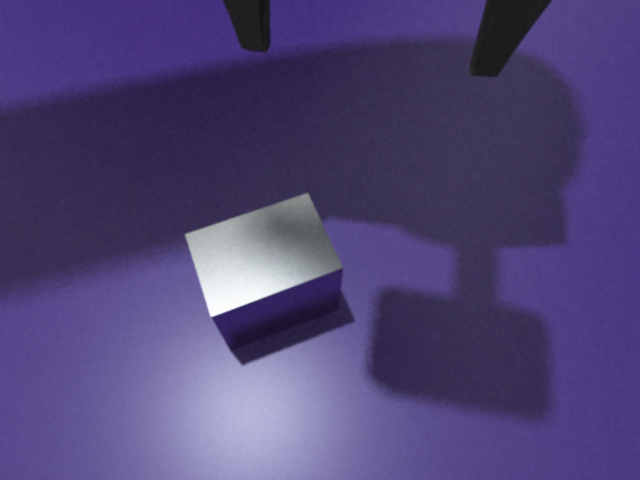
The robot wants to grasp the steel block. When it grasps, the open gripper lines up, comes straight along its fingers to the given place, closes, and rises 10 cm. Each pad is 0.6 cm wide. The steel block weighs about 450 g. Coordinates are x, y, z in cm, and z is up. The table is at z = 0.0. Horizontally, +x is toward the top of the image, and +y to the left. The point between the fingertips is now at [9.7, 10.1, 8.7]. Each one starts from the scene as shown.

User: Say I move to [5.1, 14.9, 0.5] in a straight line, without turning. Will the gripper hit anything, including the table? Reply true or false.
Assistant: true

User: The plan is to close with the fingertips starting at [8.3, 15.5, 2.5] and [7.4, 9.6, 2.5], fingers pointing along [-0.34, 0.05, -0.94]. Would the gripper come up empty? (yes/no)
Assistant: yes

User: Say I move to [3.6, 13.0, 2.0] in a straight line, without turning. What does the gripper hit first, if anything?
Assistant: The steel block

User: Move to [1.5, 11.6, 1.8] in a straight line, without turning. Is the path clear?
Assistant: No

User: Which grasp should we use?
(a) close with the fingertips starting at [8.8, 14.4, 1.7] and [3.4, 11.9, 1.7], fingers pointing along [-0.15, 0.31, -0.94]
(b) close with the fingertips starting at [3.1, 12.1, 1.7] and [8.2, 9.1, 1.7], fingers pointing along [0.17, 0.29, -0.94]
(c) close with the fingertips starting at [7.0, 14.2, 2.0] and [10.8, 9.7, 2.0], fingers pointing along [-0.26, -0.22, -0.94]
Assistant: (a)

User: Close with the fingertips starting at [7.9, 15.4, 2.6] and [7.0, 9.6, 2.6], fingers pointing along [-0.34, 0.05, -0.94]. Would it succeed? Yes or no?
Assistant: No

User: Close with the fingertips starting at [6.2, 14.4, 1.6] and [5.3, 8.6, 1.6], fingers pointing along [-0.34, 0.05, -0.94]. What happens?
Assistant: A finger hits the steel block on the way in.

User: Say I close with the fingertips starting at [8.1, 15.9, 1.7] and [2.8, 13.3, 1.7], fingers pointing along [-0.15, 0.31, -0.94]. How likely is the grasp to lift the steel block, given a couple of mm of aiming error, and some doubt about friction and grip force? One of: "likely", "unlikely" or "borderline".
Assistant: likely

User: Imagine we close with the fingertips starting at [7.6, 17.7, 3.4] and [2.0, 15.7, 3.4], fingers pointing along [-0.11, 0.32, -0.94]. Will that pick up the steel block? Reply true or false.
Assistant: false

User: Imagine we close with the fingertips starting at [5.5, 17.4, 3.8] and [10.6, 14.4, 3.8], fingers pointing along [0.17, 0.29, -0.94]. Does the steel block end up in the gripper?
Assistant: No
